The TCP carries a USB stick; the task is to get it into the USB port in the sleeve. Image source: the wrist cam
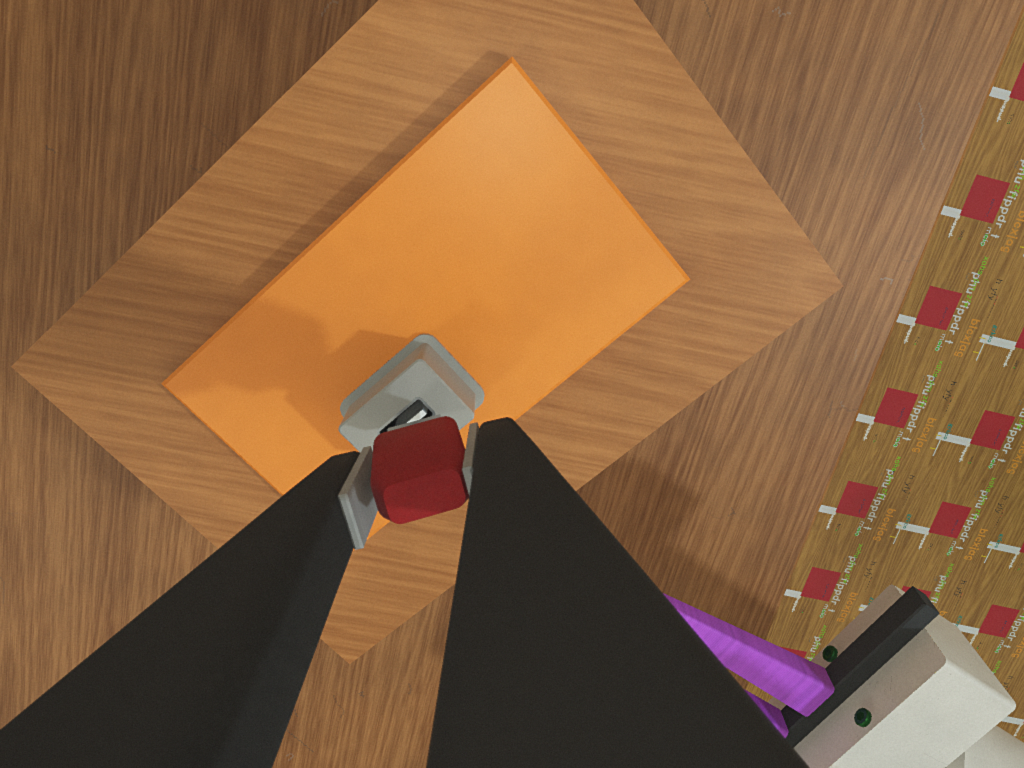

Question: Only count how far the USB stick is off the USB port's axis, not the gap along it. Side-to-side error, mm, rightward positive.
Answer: 3 mm

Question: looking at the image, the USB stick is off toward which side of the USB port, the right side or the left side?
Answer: the right side

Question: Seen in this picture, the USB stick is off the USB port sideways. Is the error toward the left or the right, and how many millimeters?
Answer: Toward the right, 3 mm

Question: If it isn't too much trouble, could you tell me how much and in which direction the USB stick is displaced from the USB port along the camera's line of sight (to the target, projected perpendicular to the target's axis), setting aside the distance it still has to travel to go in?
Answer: 1 mm toward the camera

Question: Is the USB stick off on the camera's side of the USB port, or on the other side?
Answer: the camera's side

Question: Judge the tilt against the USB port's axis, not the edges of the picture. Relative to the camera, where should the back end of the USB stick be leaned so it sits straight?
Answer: Away from the camera

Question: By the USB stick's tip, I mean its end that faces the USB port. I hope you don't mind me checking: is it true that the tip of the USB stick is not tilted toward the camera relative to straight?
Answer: Yes

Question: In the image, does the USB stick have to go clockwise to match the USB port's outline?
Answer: No.

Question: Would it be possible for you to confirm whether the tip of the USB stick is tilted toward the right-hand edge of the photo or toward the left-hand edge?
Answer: It is tilted toward the left-hand edge.

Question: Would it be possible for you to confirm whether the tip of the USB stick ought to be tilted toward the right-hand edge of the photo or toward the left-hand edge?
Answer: It ought to be tilted toward the right-hand edge.

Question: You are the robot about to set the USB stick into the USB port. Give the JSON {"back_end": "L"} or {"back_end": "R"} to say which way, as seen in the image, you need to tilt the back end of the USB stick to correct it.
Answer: {"back_end": "L"}
